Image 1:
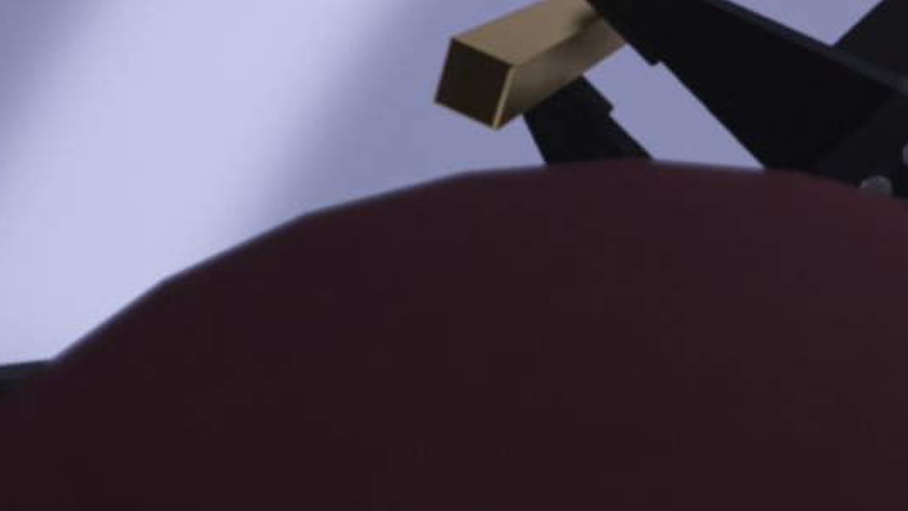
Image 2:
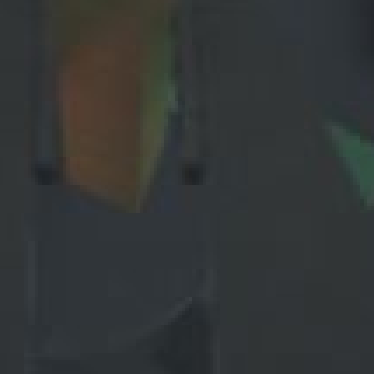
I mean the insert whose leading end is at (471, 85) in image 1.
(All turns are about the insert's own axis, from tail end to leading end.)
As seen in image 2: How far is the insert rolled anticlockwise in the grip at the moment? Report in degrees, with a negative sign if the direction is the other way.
-23
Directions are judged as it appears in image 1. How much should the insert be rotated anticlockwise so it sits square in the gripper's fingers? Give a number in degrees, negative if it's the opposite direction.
-23
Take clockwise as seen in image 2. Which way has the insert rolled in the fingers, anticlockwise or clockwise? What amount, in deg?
23 deg clockwise
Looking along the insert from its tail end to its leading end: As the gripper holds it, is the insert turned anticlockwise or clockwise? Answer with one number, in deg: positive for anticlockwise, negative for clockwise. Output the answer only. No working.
-23
